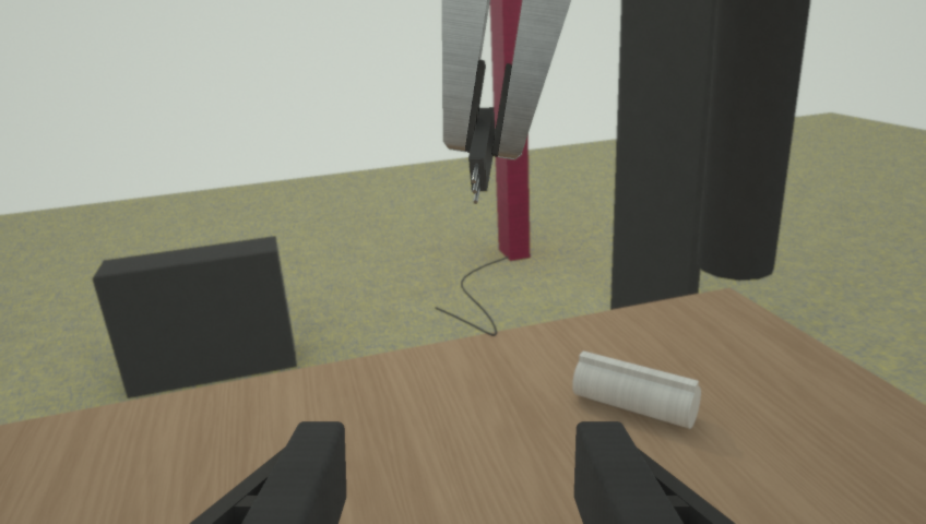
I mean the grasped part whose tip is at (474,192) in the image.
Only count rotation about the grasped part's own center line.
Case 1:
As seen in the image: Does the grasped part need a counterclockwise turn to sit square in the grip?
No

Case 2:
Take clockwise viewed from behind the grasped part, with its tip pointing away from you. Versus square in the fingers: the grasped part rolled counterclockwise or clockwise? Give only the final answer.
Clockwise

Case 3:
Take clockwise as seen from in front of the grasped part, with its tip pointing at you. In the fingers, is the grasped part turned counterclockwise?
Yes

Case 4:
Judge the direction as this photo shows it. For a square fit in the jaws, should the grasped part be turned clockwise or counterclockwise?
Clockwise
